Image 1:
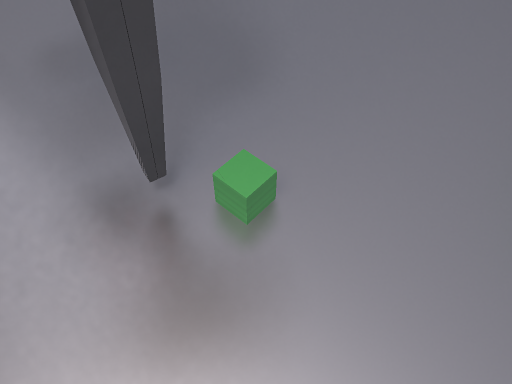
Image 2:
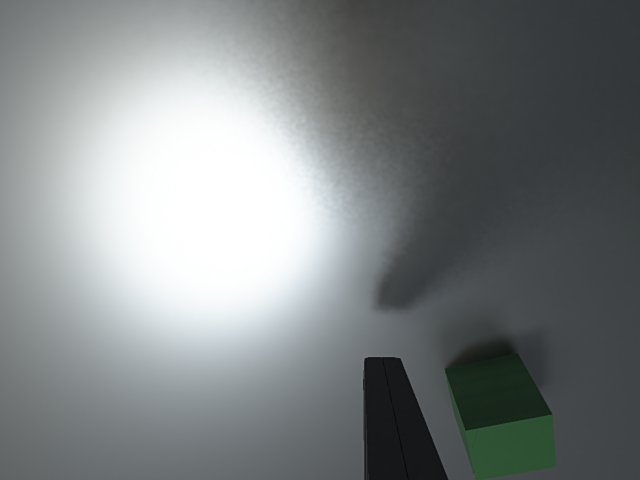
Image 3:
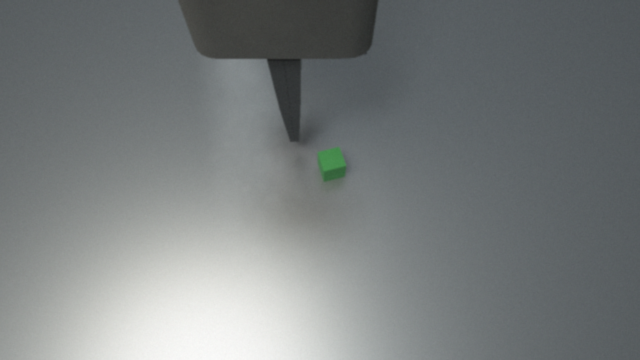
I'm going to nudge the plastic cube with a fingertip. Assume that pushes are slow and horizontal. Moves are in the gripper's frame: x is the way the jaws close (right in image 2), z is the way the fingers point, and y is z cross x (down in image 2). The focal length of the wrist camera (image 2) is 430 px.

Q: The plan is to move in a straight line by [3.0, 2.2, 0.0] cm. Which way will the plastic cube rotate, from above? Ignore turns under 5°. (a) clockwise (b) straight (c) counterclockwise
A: c

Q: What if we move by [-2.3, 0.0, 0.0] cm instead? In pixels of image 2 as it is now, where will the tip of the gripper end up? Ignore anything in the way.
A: [282, 364]

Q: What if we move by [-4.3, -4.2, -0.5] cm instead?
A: [162, 214]

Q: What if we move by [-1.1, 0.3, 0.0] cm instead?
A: [333, 373]

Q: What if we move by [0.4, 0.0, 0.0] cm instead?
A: [397, 364]

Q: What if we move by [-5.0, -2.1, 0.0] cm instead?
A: [156, 292]
